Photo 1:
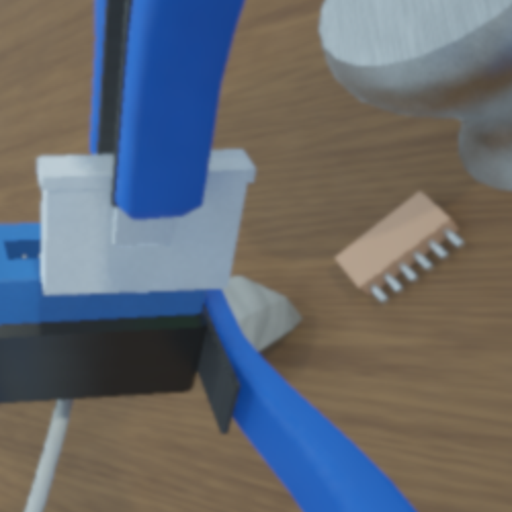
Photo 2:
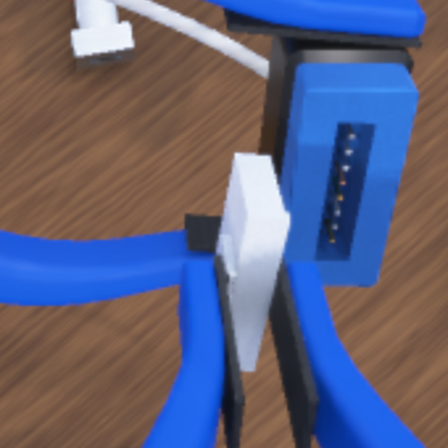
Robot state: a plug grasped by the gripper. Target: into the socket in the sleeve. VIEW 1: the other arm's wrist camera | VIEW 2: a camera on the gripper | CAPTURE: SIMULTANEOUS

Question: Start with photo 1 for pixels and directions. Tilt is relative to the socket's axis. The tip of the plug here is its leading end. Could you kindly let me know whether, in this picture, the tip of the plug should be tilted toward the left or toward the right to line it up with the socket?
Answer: The tip should be tilted toward the left.

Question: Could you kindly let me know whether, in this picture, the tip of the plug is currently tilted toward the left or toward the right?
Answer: The tip is tilted toward the right.

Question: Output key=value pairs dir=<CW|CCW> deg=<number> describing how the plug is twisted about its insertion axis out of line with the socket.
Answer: dir=CW deg=5

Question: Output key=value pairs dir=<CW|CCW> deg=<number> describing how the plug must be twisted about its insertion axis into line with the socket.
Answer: dir=CCW deg=5

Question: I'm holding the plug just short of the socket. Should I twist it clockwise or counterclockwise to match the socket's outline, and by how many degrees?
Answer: Counterclockwise, 5 degrees.

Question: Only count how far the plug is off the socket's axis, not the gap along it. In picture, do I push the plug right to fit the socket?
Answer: No

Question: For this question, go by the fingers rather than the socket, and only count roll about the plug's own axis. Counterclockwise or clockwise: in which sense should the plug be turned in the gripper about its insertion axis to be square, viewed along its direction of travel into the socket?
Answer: Counterclockwise

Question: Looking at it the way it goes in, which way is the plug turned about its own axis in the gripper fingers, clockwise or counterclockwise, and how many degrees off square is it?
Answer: 5° clockwise

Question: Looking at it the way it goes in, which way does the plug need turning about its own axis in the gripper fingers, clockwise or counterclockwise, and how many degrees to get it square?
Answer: 5° counterclockwise

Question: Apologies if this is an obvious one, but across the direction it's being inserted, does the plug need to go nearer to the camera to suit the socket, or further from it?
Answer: further

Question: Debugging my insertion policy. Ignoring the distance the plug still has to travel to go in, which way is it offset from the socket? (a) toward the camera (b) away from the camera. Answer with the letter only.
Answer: a
